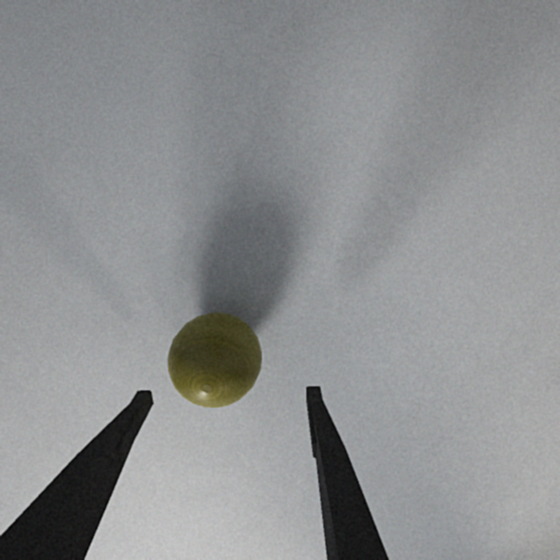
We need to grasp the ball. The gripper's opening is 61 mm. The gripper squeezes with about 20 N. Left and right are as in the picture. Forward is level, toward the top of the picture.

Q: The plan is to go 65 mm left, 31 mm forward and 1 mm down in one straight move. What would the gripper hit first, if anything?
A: The ball
